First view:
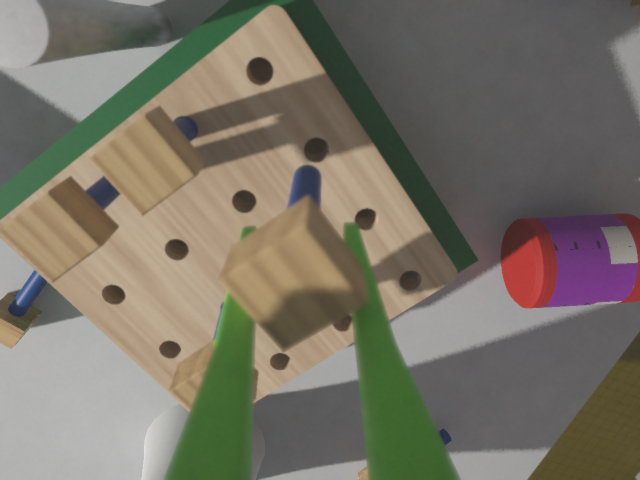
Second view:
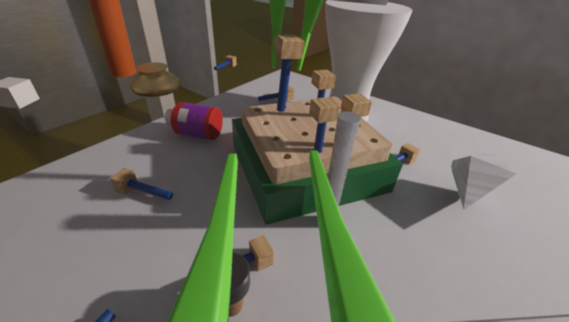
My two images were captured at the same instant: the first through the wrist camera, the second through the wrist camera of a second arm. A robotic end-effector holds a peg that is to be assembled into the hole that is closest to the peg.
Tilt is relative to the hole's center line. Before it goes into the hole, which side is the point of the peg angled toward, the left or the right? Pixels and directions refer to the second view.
It's angled toward the left.
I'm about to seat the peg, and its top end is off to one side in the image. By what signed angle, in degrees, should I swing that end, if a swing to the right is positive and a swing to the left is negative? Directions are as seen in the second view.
-4°
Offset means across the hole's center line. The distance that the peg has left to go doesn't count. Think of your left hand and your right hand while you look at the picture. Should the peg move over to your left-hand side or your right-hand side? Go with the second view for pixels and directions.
It should move over to the left-hand side.
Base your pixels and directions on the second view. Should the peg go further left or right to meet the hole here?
left
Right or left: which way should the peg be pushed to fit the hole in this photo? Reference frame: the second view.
It should be pushed to the left.
